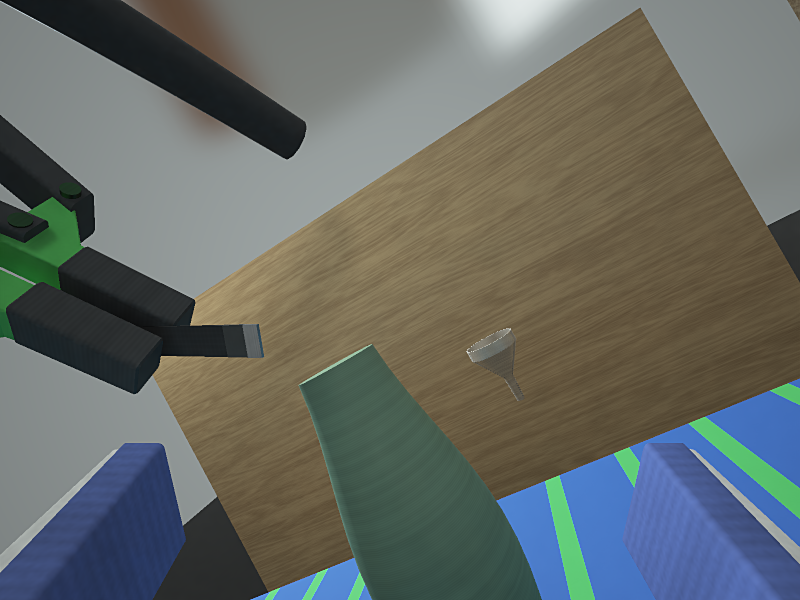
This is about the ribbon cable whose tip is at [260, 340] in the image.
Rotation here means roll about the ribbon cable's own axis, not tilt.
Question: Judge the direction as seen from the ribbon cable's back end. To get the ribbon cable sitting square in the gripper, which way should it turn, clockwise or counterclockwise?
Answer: Clockwise
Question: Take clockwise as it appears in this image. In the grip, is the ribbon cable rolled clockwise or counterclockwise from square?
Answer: Clockwise
